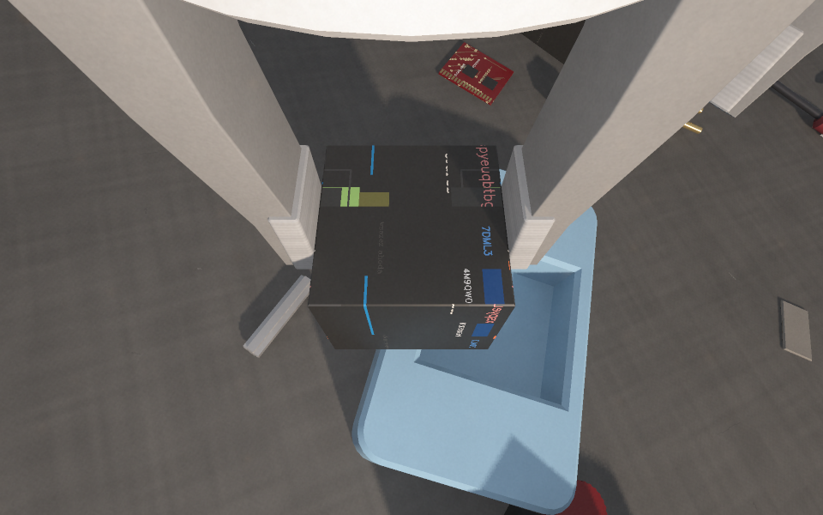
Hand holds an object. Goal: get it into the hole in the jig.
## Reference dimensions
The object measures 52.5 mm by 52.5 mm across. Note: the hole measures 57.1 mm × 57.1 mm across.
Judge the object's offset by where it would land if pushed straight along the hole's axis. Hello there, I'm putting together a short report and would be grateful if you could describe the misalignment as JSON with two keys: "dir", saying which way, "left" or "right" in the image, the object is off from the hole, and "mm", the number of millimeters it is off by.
{"dir": "left", "mm": 40}

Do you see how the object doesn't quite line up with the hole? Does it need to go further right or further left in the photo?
It needs to go further right.

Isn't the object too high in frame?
Yes

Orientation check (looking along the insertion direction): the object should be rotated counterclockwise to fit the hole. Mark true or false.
False

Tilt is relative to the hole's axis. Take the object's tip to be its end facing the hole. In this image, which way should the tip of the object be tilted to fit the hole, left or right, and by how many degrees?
Left, 11 degrees

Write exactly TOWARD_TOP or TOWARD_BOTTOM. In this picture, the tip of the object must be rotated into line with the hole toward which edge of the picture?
TOWARD_TOP

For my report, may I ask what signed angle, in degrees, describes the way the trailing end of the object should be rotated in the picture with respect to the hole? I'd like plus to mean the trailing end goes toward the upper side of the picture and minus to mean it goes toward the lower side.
-3°
